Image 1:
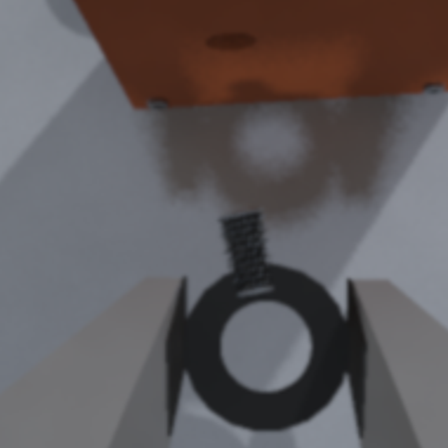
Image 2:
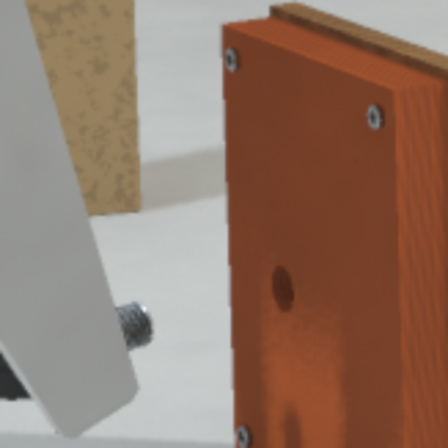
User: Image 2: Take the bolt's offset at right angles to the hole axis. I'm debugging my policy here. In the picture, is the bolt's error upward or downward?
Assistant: Downward

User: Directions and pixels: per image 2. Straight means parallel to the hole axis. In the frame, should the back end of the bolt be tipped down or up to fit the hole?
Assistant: up

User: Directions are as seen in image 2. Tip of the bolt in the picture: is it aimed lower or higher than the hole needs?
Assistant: higher

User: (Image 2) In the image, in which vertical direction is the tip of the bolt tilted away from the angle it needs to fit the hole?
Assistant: Up

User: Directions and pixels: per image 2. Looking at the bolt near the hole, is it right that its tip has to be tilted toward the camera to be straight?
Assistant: Yes
